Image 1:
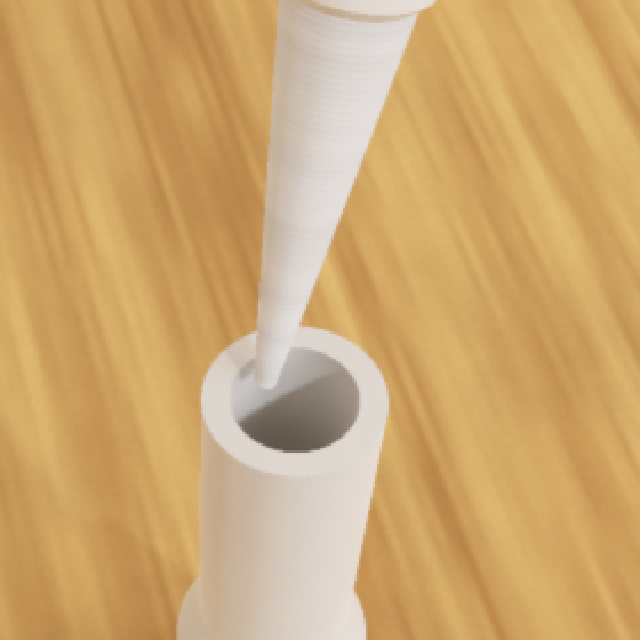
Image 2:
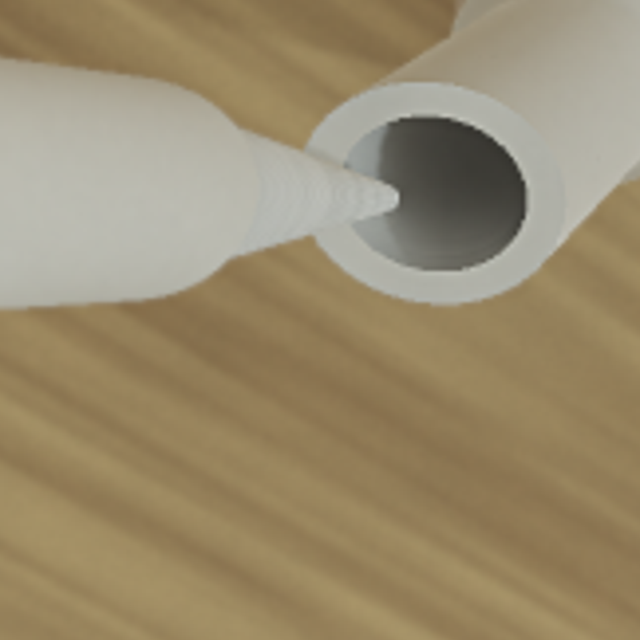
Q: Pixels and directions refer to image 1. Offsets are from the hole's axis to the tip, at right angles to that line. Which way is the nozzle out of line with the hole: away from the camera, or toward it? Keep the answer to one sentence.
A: It is out of line away from the camera.
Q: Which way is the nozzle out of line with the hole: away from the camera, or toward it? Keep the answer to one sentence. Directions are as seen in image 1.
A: It is out of line away from the camera.
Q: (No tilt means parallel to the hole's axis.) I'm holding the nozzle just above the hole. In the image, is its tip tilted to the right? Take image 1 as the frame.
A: No
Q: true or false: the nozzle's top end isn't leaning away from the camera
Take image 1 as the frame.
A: false
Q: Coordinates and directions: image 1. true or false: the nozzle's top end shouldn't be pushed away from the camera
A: true
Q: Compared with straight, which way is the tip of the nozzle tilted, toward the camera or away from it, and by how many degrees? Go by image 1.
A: Toward the camera, 15.1°
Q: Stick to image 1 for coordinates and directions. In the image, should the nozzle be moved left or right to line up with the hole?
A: Right
